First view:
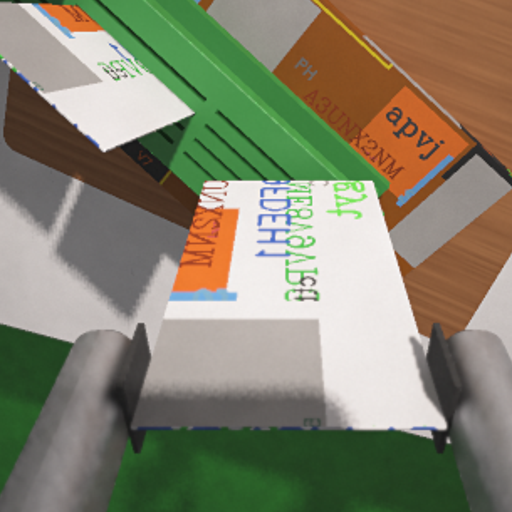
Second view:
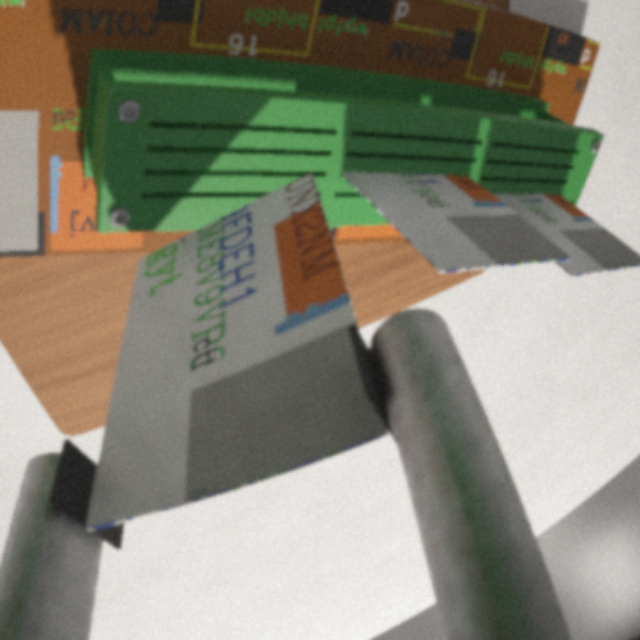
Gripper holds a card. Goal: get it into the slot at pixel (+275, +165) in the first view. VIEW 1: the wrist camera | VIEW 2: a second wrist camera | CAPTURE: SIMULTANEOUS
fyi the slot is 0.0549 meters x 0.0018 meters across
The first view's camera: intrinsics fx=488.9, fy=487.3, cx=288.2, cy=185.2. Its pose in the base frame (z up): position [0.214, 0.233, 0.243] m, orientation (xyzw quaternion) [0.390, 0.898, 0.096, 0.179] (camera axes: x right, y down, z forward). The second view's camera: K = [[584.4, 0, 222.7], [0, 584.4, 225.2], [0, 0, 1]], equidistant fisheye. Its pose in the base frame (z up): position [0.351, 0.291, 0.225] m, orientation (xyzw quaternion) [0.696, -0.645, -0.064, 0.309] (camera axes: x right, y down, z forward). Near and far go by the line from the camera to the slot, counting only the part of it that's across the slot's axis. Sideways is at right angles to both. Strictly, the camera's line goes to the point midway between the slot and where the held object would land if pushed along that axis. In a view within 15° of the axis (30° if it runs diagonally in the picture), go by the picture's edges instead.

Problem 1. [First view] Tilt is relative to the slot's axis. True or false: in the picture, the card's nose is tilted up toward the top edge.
True
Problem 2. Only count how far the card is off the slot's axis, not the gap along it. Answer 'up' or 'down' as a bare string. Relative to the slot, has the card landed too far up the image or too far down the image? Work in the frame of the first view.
down
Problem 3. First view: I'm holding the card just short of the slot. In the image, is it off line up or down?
down
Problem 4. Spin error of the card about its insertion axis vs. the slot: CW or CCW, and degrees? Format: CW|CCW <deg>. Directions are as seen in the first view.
CCW 39
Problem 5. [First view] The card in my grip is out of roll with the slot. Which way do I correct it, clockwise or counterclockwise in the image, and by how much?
Clockwise, by 39°.
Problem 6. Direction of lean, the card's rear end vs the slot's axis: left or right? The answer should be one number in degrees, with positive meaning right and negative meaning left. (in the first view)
14
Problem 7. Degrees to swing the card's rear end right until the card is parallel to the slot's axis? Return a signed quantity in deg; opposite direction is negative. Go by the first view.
-14
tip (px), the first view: (288, 181)
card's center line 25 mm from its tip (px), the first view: (288, 225)
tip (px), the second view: (222, 218)
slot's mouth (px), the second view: (236, 194)
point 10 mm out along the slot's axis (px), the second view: (248, 212)
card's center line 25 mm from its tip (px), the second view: (222, 270)
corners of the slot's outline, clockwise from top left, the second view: (143, 192), (319, 191), (318, 197), (143, 198)
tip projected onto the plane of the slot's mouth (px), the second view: (213, 203)
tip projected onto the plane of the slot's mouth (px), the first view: (294, 173)
